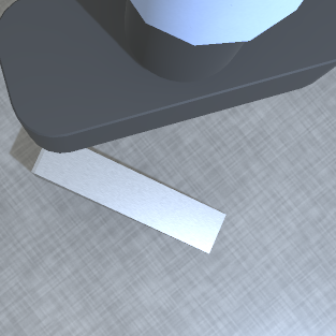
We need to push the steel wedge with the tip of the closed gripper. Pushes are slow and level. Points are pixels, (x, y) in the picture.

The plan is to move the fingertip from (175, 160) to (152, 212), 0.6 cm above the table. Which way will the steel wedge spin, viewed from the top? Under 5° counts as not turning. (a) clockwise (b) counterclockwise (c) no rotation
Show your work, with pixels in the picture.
In the picture, it goes mostly down.
The center of mass is at (108, 184).
The push's line passes right of the center of mass.
Pushing down, right of the center of mass, turns it clockwise.
Answer: a
